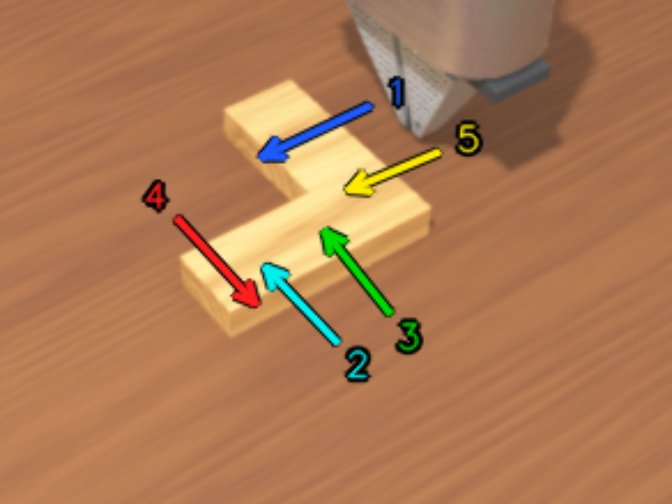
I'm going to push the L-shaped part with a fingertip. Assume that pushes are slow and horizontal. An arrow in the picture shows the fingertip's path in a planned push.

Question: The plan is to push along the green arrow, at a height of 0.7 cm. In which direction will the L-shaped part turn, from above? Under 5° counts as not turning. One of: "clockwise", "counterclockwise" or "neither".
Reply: neither

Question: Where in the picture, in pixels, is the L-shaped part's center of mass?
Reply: [304, 204]

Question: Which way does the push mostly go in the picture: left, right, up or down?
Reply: up
